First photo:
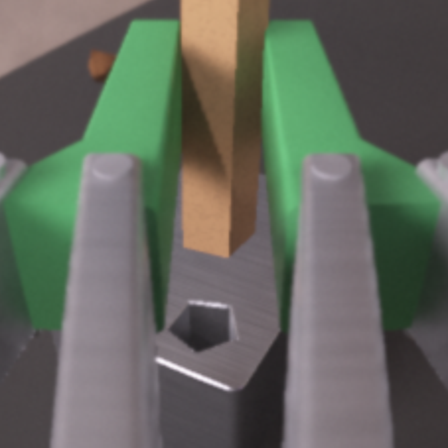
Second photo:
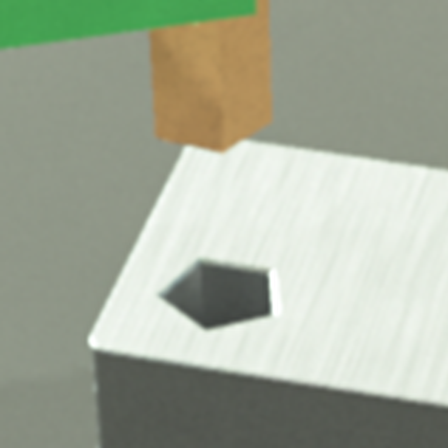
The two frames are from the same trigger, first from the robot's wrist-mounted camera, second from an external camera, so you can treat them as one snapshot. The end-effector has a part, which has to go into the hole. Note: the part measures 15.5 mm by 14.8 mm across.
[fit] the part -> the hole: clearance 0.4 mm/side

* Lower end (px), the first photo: (215, 235)
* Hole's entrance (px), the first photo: (204, 324)
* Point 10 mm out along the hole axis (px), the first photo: (203, 295)
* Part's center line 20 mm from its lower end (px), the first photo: (217, 157)
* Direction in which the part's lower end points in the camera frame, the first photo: [-0.02, 0.87, 0.49]
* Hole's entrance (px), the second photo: (222, 293)
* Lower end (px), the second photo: (210, 123)
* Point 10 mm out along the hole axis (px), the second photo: (221, 233)
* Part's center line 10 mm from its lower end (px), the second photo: (207, 58)
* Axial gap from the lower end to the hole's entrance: 30 mm
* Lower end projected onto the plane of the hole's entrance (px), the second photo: (216, 307)
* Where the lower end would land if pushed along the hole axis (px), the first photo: (216, 329)

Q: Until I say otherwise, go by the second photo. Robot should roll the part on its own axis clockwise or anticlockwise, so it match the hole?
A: clockwise

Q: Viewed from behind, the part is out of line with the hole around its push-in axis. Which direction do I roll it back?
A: Clockwise

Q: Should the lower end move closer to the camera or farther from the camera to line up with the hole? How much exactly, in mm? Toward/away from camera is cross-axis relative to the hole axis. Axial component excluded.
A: 3 mm farther
